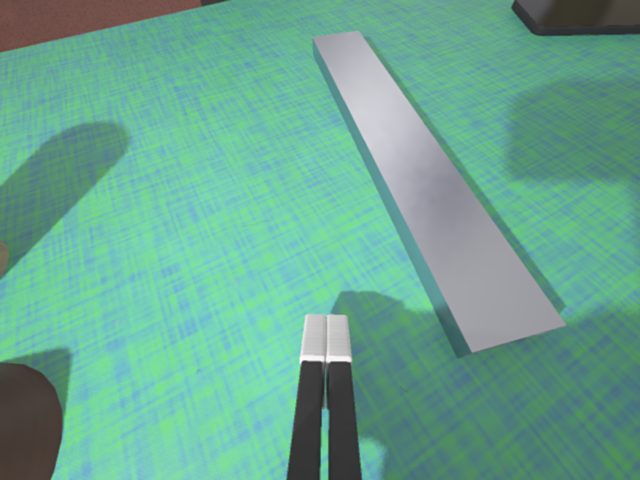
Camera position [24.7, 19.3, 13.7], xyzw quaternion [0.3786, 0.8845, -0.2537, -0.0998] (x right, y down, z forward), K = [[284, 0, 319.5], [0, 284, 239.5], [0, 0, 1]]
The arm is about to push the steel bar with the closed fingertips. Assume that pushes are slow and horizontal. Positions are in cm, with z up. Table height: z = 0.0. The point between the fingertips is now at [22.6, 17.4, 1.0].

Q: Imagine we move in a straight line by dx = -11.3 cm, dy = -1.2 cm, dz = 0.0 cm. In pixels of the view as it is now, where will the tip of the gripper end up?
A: [441, 181]

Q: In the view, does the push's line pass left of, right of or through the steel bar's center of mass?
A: Right of it

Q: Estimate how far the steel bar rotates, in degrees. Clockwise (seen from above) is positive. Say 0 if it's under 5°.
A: -17
